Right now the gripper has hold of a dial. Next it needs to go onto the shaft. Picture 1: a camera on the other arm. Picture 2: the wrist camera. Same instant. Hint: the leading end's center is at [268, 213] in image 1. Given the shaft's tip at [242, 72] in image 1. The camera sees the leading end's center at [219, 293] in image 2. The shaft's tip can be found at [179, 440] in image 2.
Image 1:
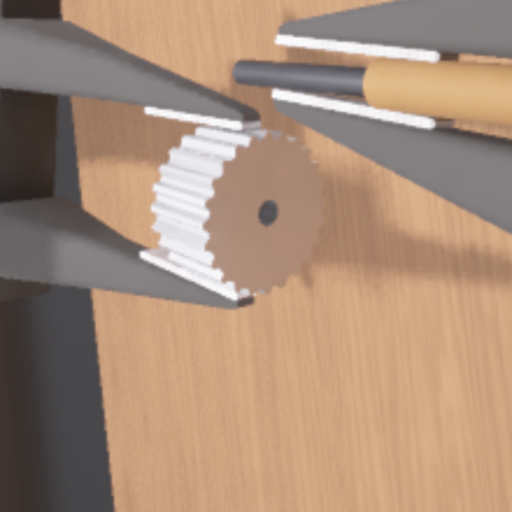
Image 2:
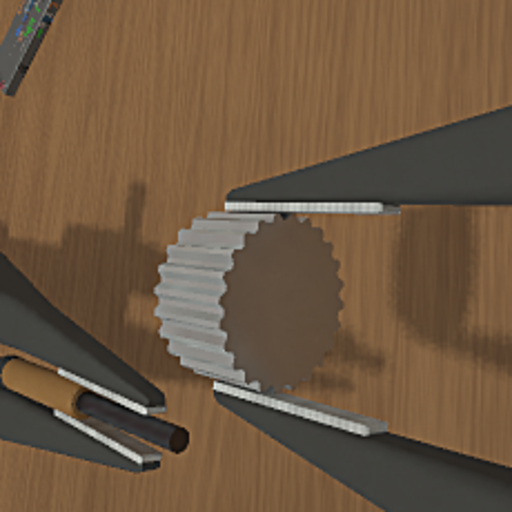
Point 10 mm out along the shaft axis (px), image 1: [214, 69]
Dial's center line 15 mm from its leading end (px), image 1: [226, 200]
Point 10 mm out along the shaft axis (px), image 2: [211, 453]
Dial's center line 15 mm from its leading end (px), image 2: [269, 300]
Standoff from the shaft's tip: 0.2 mm
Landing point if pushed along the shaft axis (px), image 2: [219, 293]
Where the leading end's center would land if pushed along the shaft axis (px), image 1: [268, 213]
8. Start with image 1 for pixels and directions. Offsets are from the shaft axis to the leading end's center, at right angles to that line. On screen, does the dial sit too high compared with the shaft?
No
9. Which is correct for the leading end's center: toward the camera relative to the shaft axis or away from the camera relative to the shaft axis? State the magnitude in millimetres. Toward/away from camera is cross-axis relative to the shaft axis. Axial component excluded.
Away, 14.7 mm
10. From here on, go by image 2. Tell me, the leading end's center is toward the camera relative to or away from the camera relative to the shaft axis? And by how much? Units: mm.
Away, 0.4 mm
